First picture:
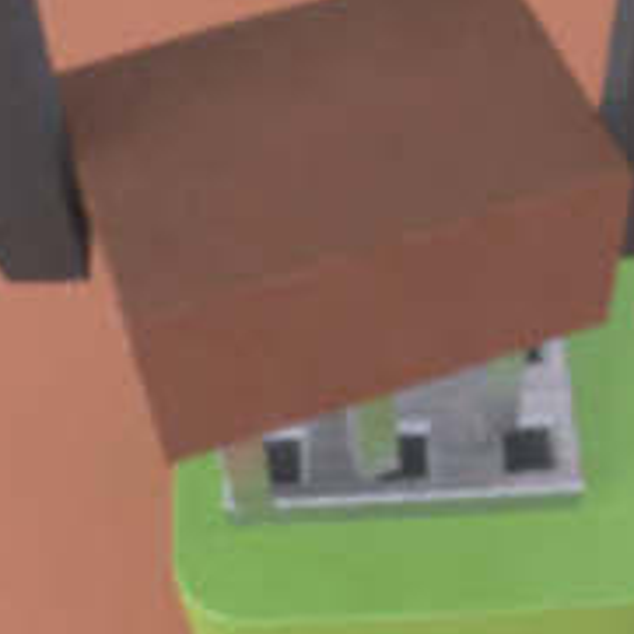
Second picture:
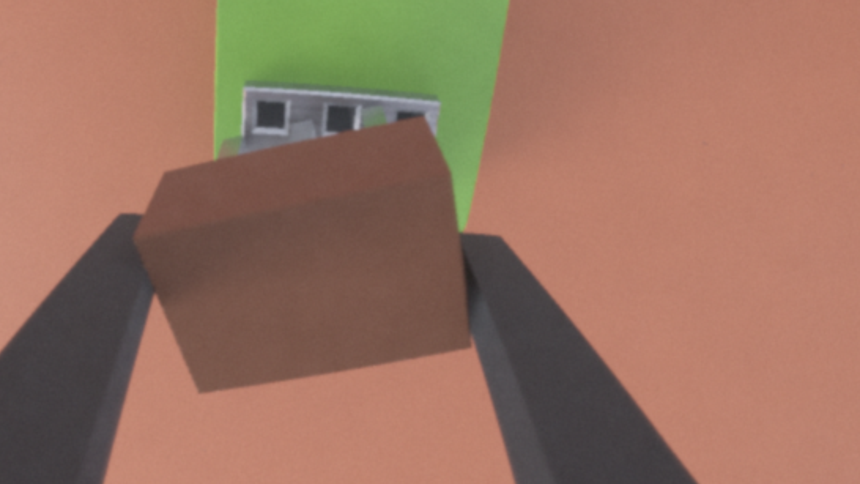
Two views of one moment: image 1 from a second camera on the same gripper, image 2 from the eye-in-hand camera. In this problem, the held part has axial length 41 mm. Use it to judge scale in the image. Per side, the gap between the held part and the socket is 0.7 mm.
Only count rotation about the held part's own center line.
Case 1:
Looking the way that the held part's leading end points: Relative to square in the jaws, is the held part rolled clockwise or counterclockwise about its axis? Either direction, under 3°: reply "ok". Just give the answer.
counterclockwise
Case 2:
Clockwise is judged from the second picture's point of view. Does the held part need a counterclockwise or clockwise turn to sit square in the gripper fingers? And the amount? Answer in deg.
clockwise, 17°
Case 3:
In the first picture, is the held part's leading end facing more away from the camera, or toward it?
away
